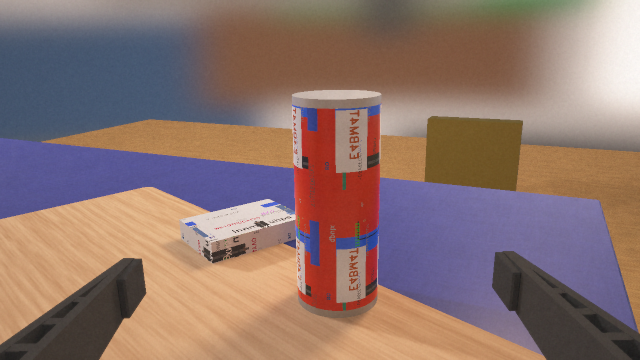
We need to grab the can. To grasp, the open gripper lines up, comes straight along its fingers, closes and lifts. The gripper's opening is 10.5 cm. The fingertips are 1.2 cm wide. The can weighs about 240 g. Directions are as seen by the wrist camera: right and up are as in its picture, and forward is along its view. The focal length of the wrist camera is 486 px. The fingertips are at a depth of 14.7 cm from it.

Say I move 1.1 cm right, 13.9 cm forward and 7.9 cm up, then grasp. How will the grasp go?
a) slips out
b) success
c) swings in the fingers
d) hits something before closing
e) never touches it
b
